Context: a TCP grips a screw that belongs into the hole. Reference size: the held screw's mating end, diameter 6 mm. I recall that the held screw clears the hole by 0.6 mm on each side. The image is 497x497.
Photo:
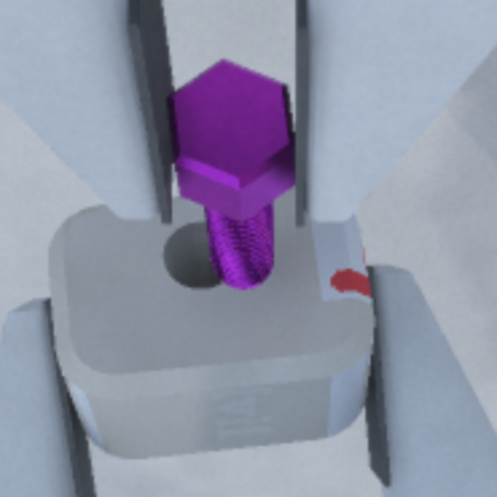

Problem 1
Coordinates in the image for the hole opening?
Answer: (201, 255)
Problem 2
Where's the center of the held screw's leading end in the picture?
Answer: (243, 261)
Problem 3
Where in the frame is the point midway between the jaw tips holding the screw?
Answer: (234, 159)
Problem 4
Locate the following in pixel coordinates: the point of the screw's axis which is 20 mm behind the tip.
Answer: (233, 148)
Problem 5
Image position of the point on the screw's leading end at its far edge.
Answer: (240, 232)
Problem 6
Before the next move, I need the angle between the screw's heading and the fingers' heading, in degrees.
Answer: 6 degrees
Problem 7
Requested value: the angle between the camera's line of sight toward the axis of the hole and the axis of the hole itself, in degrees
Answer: 32 degrees
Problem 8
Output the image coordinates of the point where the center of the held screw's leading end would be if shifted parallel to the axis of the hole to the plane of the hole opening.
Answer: (243, 268)
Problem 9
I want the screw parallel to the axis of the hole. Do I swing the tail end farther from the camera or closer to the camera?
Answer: Farther
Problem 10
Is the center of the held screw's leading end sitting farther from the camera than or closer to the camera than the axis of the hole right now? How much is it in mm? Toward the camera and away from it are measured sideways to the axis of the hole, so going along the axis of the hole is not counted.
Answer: Closer, 1.7 mm
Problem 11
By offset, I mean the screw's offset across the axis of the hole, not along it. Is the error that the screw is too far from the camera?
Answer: No
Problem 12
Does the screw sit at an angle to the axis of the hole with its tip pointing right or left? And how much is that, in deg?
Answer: Right, 1 degree
